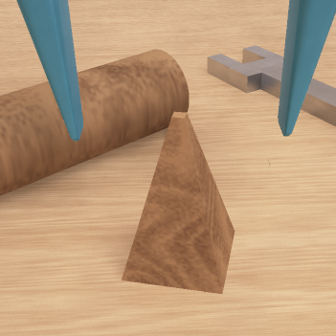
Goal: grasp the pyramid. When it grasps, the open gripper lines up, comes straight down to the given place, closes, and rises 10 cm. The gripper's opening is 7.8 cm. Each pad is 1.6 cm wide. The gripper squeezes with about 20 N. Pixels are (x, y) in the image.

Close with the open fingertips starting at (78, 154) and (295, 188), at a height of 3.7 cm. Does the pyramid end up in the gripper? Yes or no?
Yes
